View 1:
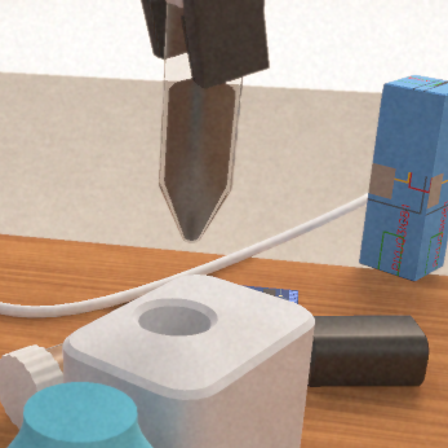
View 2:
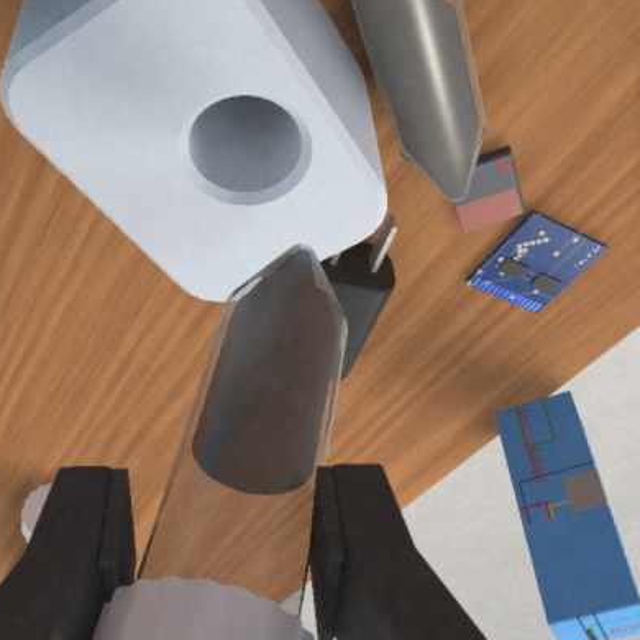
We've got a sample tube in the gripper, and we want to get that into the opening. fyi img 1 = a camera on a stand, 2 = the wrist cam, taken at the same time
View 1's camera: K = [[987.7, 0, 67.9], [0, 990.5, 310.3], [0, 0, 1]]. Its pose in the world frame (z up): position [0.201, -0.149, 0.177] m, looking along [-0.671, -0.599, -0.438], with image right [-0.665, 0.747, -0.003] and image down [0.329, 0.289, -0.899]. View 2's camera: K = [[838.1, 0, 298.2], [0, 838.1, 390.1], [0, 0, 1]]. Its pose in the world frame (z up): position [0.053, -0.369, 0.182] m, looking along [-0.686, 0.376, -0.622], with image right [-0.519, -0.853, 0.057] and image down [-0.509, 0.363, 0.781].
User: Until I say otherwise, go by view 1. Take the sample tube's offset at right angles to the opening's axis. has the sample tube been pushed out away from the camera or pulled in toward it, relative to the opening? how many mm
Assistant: pushed out away from the camera, 12.9 mm
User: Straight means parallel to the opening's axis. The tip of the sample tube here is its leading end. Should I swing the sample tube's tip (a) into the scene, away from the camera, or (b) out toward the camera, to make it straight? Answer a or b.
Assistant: b
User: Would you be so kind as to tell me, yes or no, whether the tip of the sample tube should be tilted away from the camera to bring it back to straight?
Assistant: No
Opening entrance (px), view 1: (174, 316)
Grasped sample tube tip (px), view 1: (191, 238)
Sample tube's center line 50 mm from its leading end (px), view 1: (201, 96)
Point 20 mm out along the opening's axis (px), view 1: (177, 258)
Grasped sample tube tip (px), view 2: (301, 255)
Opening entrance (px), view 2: (245, 152)
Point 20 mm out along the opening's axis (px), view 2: (247, 215)
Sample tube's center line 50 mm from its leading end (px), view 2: (254, 451)
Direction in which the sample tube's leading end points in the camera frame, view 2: [0.15, -0.72, 0.67]
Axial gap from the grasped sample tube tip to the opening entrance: 2.19 cm
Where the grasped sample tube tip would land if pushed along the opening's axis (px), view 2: (295, 185)
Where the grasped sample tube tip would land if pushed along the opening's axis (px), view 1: (187, 299)
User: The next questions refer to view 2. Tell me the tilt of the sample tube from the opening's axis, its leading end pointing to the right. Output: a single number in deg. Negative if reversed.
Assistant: +12
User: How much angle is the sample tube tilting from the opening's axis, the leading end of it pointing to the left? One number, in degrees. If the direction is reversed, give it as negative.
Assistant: -12
